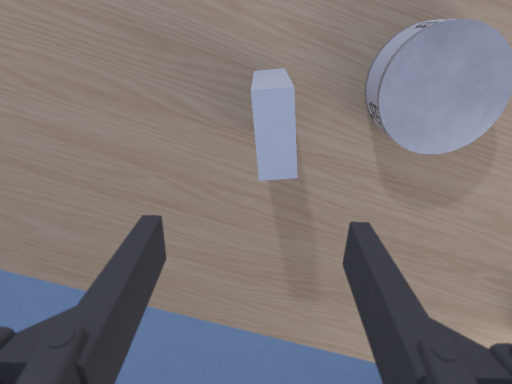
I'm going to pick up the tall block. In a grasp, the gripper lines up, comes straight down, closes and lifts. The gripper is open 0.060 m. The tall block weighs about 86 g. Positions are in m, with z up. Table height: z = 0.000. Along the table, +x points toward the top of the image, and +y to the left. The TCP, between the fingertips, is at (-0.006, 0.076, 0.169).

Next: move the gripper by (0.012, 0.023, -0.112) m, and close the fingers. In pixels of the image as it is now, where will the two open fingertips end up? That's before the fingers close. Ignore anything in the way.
(172, 118) and (270, 121)

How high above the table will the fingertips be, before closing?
0.057 m

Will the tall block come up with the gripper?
No
